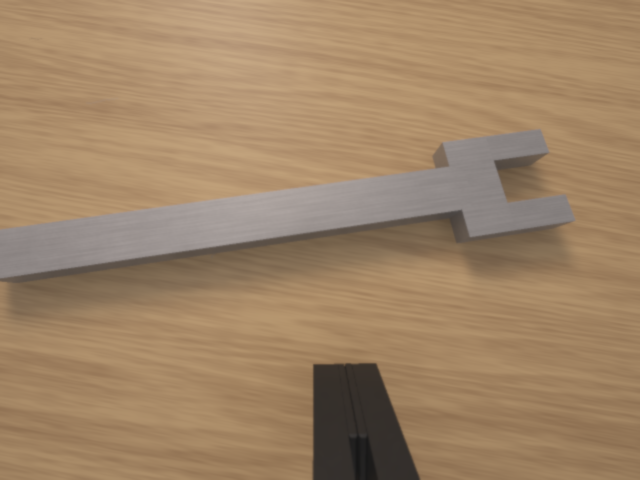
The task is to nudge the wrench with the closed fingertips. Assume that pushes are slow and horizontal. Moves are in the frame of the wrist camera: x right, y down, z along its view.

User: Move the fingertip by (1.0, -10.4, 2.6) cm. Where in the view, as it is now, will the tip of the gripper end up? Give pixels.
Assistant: (363, 117)

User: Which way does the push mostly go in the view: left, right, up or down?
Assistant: up

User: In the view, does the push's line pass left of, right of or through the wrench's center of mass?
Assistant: Right of it

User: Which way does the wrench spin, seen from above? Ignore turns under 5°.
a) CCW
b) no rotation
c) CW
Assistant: a
